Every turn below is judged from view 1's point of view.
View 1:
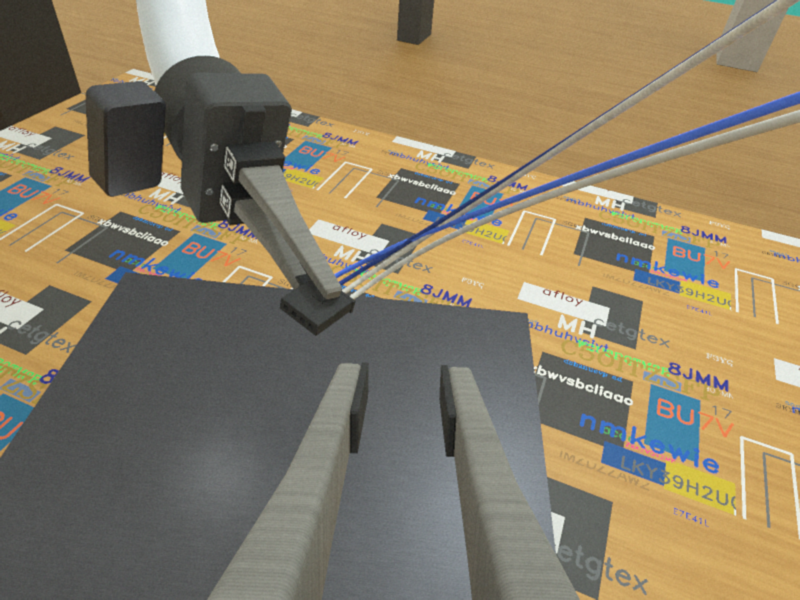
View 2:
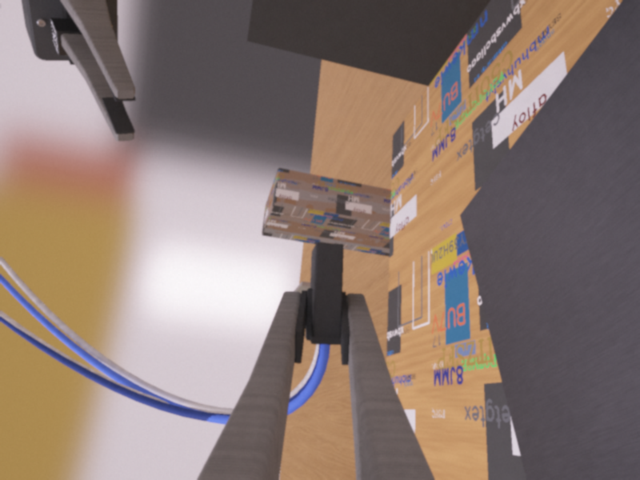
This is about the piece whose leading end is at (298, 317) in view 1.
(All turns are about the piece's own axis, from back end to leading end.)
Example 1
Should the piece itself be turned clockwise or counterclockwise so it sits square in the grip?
Clockwise
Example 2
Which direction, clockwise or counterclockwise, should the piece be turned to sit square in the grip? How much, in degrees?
Clockwise, 4 deg
